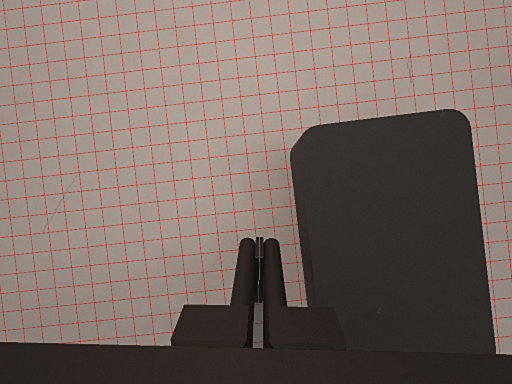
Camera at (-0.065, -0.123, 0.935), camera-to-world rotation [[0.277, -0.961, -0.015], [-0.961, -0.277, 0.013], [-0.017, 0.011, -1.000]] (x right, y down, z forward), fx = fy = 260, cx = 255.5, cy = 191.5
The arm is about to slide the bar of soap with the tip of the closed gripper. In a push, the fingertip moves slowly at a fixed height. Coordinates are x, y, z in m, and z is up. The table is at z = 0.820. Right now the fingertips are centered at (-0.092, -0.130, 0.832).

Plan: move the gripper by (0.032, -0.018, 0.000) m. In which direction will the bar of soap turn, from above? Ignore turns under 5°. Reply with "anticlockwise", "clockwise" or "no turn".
clockwise
